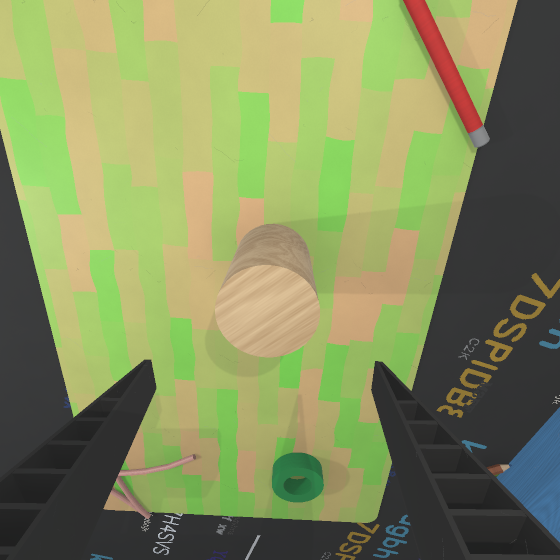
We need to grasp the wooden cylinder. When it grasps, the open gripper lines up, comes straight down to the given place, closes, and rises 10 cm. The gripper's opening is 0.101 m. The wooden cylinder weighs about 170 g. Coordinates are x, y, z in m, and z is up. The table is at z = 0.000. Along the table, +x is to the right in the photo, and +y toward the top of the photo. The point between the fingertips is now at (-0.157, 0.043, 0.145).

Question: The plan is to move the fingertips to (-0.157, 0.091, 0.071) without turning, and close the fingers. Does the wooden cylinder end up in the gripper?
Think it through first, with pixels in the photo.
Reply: Open fingertips: (186, 230) and (352, 230)
Their height above the table: 0.071 m
Way in: clear.
Between the pads: nothing. They close 0.006 m to the side of it.
Answer: No

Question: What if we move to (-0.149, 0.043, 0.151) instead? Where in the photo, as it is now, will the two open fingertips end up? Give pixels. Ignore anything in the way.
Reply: (166, 382) and (393, 384)

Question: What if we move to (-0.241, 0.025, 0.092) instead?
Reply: (57, 339) and (216, 340)

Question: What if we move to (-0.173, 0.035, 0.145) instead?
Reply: (123, 387) and (337, 389)

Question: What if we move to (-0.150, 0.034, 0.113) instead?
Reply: (189, 349) and (370, 350)

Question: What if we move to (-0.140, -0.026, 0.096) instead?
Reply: (220, 407) and (369, 408)

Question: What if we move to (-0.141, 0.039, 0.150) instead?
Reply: (185, 387) and (409, 389)

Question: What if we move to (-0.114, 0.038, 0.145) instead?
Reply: (246, 383) and (464, 385)

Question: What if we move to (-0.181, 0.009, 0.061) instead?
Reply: (169, 335) and (306, 336)
